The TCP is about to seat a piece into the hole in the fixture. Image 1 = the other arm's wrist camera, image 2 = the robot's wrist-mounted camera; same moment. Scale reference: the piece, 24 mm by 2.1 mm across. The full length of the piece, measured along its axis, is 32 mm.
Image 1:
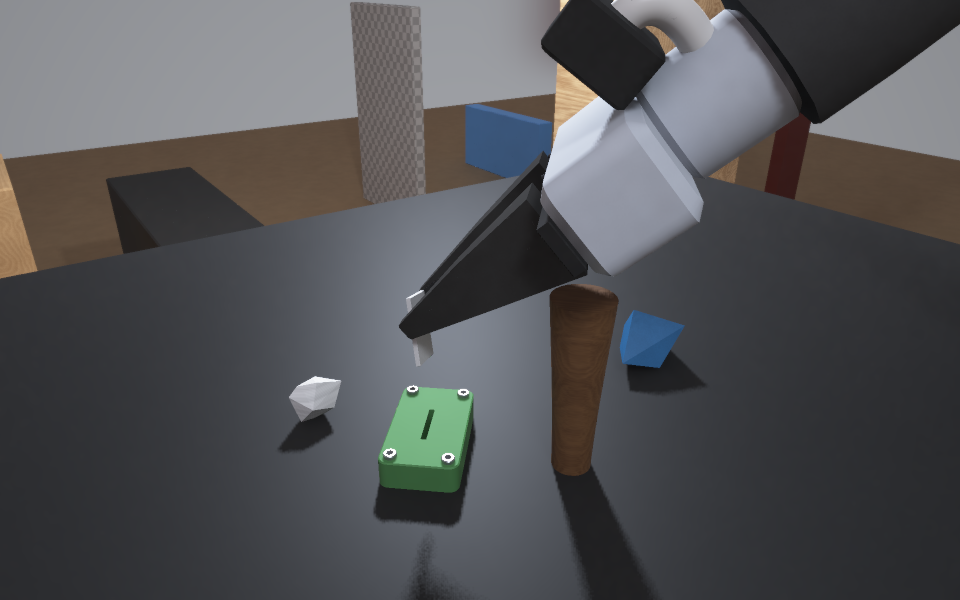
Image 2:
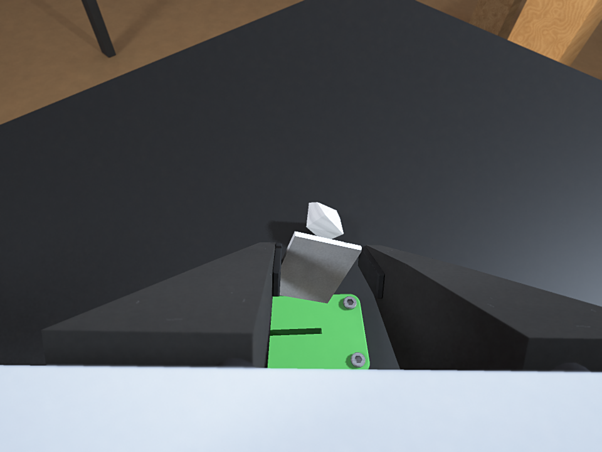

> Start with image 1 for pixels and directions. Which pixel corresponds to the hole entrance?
[427, 424]
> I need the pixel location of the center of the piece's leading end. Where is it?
[425, 360]
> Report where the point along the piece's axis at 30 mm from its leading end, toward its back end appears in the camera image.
[415, 298]
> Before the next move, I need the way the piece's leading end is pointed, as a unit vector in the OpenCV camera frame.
[0.14, 0.98, 0.12]
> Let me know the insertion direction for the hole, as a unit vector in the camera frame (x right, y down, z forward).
[-0.01, 0.90, 0.43]
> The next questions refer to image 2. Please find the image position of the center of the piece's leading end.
[298, 296]
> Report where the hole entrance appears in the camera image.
[295, 331]
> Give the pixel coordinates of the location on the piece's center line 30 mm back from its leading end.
[327, 244]
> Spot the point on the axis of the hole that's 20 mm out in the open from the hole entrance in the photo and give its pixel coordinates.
[297, 314]
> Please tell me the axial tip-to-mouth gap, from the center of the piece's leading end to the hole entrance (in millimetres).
37.3 mm
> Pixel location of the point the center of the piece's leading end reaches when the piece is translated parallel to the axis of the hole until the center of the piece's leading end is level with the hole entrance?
[294, 331]
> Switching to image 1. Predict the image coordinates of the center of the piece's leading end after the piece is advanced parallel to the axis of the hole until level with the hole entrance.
[427, 424]
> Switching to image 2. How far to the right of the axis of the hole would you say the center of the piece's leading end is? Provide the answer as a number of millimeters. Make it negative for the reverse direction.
-0.3
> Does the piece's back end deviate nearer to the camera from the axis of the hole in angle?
no
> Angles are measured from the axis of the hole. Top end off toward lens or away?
away
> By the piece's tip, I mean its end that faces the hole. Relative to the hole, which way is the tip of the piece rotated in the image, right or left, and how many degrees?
Left, 15 degrees
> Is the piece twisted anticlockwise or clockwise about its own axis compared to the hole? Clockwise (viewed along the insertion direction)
clockwise
